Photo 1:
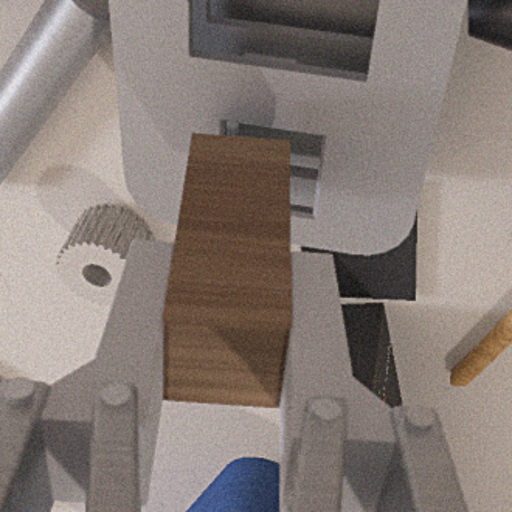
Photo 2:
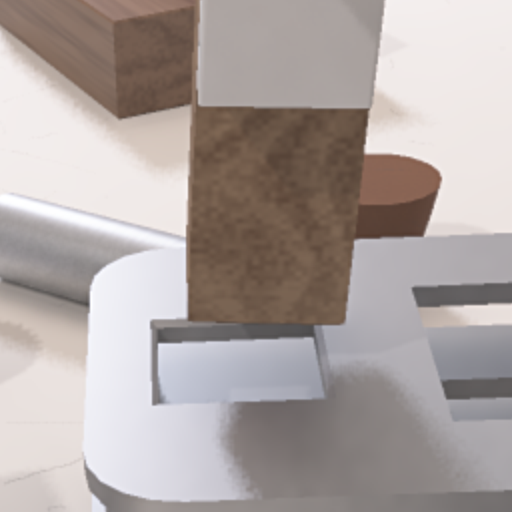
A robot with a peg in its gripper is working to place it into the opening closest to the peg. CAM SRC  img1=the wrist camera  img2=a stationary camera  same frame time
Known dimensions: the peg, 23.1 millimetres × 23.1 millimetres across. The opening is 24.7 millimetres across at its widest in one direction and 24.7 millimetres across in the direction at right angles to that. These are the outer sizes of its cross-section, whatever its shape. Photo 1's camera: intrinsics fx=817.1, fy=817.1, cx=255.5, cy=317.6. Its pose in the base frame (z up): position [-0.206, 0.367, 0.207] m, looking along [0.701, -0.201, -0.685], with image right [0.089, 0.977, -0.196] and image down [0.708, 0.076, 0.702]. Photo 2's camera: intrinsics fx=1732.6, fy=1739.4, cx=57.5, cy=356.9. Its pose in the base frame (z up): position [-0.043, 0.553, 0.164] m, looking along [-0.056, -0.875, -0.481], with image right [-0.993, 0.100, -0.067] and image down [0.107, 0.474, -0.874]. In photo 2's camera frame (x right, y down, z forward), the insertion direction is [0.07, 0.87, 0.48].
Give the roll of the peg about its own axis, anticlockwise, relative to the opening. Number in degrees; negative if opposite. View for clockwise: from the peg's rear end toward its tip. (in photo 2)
-1

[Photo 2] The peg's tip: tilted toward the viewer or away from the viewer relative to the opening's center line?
Away

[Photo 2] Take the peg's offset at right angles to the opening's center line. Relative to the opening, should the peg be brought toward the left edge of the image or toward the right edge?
It should be brought toward the left edge.

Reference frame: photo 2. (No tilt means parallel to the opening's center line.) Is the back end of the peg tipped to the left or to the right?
right

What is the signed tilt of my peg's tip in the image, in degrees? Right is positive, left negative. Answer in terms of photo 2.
-4°

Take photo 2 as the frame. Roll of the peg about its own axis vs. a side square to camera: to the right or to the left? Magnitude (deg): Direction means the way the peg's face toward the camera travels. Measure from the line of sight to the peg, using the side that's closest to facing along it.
5° right

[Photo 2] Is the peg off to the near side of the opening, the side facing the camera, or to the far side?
far

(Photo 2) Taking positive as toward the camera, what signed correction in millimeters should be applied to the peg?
+6.6 mm
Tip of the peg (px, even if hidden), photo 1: (238, 175)
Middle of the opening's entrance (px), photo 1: (269, 171)
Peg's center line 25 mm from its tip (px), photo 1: (233, 237)
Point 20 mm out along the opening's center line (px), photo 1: (254, 219)
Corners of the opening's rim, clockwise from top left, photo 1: (223, 122), (322, 137), (312, 216), (222, 201)
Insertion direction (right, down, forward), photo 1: [0.20, -0.70, 0.68]
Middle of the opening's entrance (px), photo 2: (238, 357)
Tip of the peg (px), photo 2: (262, 282)
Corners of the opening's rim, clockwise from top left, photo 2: (156, 322), (313, 315), (328, 394), (158, 401)
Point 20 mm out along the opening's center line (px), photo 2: (236, 237)
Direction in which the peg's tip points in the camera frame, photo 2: [0.01, 0.78, 0.62]
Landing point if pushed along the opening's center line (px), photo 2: (262, 335)
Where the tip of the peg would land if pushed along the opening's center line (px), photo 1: (245, 154)

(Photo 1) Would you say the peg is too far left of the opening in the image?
Yes

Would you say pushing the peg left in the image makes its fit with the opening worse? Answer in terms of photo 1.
Yes
